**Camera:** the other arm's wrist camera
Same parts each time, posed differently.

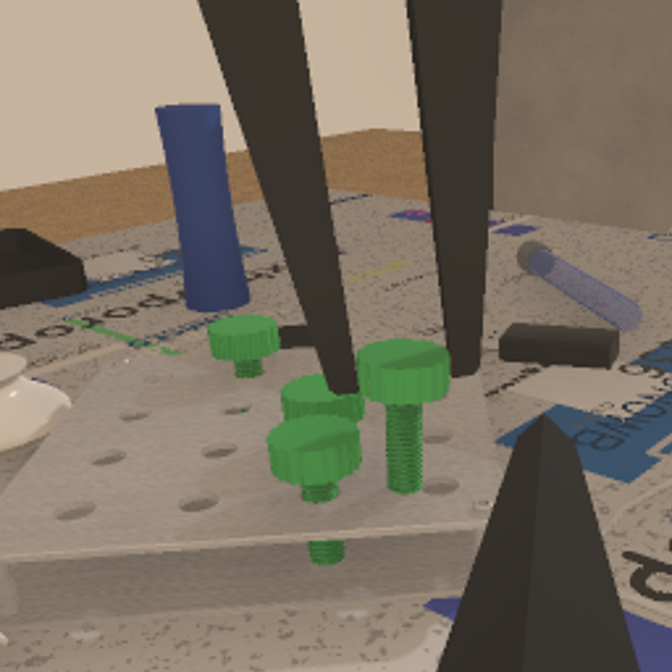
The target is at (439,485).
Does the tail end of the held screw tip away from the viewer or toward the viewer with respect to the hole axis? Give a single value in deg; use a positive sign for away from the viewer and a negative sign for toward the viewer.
0
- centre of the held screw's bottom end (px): (405,486)
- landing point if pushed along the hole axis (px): (405,488)

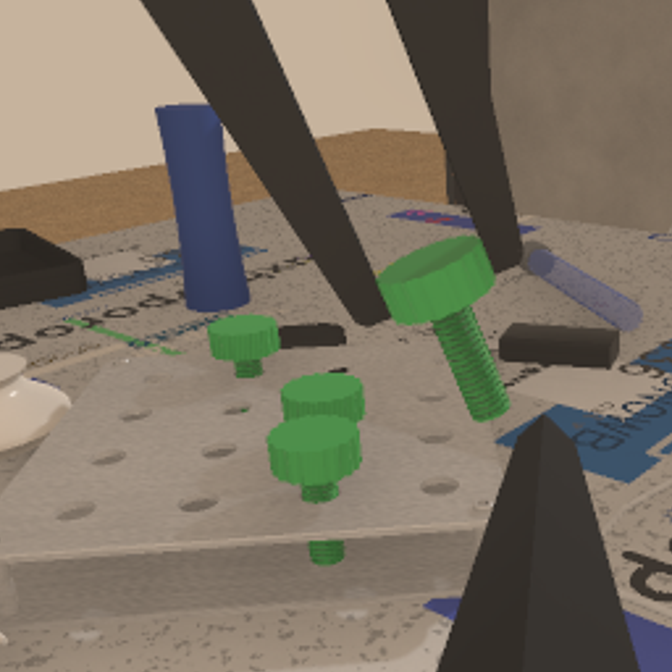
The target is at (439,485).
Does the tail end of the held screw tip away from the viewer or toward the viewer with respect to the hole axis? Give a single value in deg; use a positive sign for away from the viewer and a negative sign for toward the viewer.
-1
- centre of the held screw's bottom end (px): (491,411)
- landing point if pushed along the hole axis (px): (495,539)

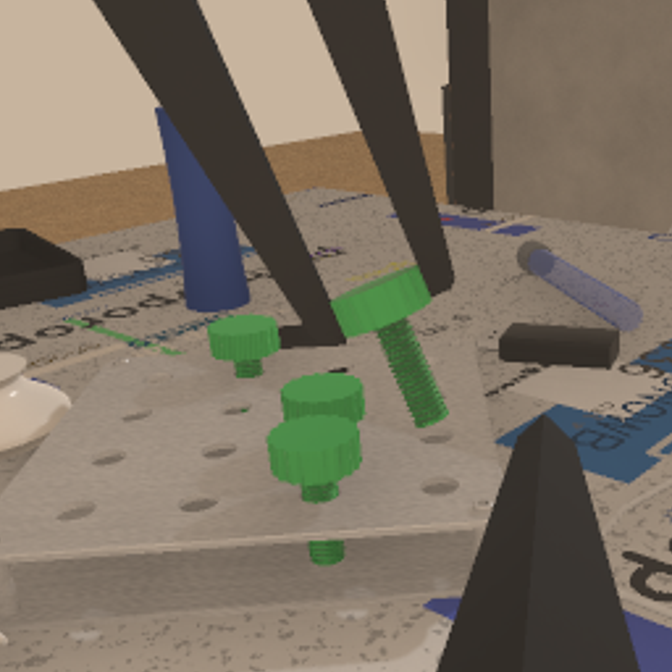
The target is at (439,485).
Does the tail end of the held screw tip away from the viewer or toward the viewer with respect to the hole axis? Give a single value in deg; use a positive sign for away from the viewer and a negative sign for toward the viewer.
10
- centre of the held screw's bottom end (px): (432,420)
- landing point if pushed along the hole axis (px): (436,488)

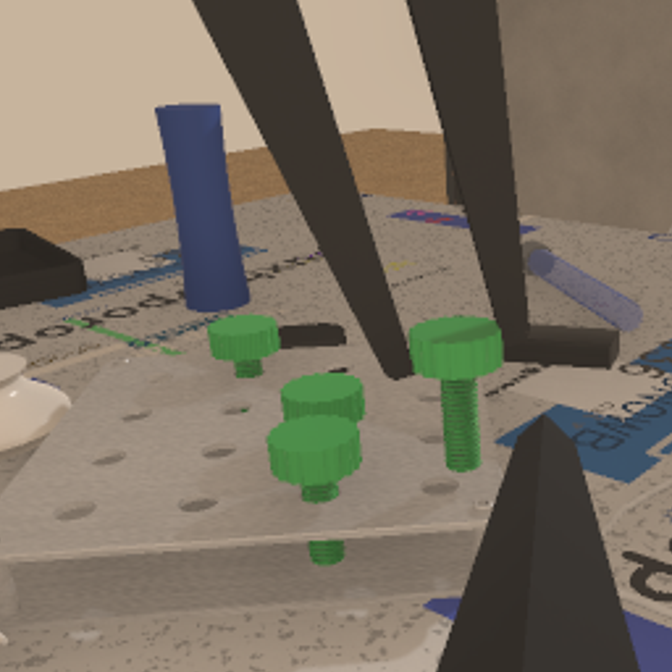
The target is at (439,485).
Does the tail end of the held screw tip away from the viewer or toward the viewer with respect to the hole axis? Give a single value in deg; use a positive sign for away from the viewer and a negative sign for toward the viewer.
1
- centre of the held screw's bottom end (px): (463,464)
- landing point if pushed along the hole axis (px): (464,483)

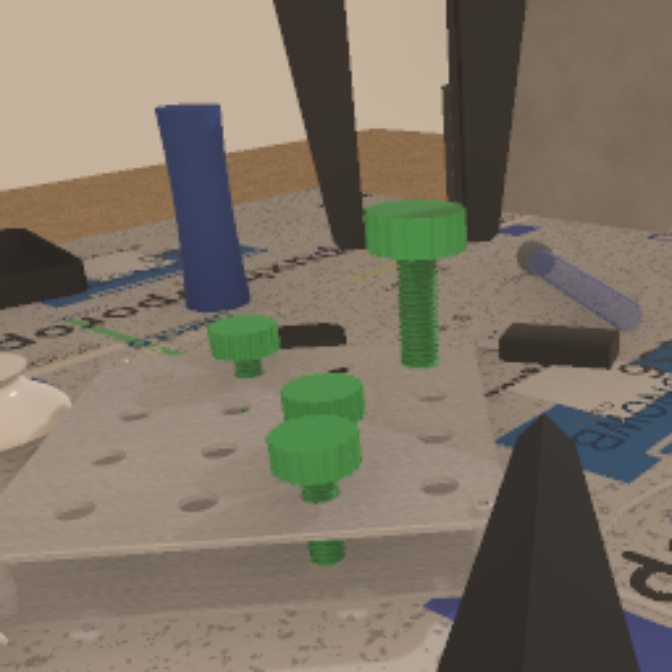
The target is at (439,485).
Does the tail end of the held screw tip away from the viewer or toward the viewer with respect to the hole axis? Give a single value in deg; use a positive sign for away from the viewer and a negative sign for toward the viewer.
1
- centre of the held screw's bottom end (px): (420,363)
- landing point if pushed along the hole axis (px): (428,494)

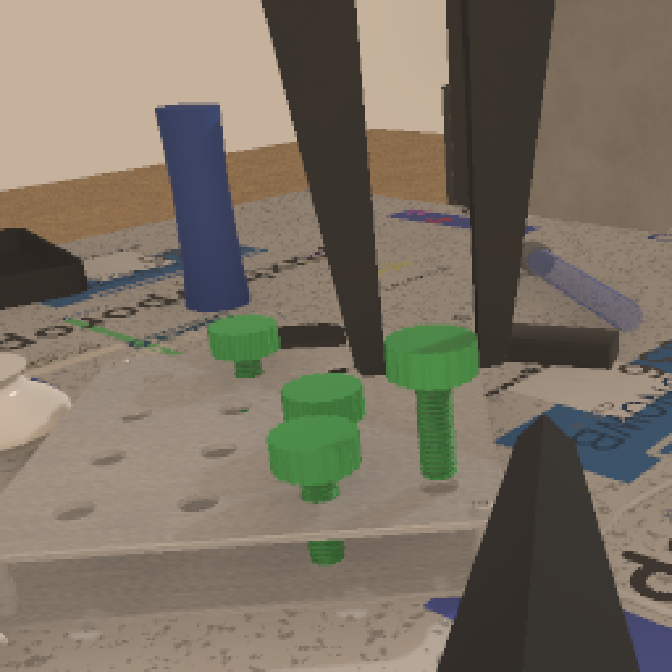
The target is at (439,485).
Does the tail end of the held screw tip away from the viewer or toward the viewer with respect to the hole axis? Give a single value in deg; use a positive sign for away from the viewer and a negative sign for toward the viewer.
0
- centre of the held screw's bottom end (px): (438,472)
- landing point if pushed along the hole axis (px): (439,485)

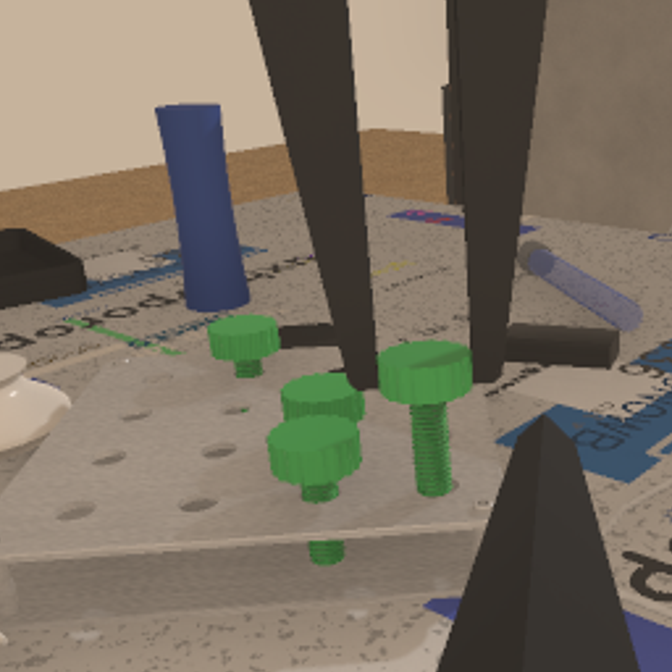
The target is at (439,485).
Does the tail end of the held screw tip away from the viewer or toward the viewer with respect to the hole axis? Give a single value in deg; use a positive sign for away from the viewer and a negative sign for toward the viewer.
2
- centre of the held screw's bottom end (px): (434,489)
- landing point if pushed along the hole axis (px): (434,491)

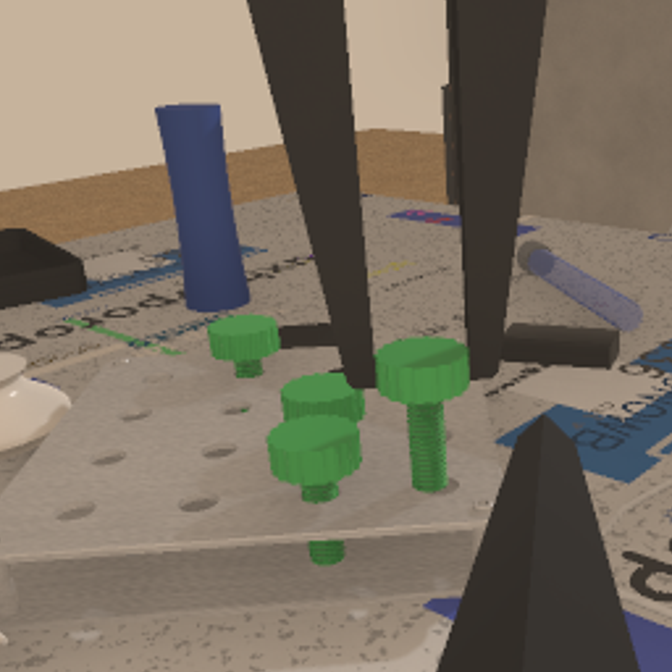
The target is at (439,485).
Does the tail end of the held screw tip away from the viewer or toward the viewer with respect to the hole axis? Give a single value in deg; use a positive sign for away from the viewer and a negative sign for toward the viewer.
0
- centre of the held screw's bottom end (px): (430,484)
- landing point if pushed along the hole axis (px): (430,486)
